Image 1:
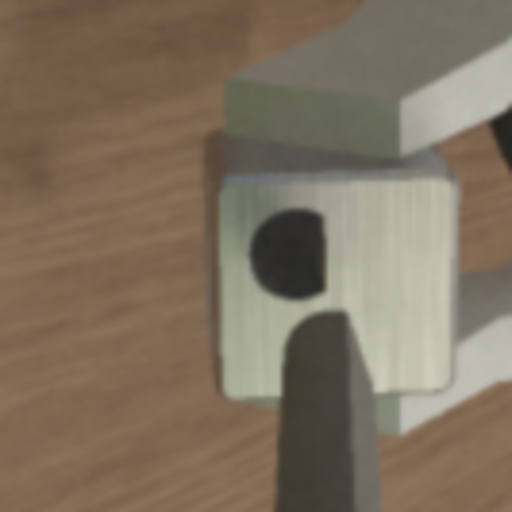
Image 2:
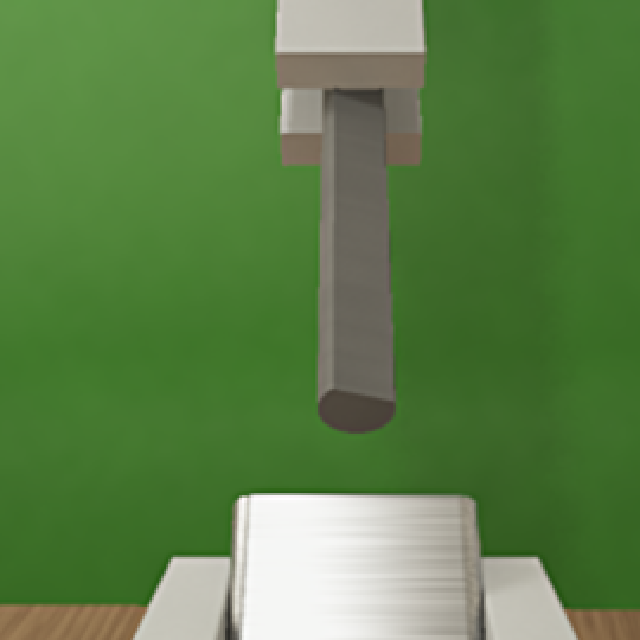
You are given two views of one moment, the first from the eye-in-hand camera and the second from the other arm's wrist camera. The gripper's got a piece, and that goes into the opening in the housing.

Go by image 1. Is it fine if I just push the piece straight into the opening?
No. Tilt the piece's back end 5.6 degrees right, pivoting on its leading end. Twist it 18.0 degrees clockwise, as seen from its back end. Shift the piece 1 mm left and 4 mm to the near side. Then guide it straight in.
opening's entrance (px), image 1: (296, 255)
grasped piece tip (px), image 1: (333, 357)
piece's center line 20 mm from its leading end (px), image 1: (334, 435)
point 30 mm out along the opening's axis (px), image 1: (323, 347)
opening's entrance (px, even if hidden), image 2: (390, 566)
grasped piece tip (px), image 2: (356, 408)
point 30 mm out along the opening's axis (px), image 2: (386, 366)
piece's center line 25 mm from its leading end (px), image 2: (355, 275)
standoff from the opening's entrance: 22 mm
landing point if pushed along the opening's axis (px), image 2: (356, 559)
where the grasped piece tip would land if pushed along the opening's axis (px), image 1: (313, 289)
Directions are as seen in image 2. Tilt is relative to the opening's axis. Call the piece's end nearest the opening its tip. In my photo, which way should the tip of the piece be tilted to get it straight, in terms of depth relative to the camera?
Away from the camera
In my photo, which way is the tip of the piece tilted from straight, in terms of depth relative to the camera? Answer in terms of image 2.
Toward the camera
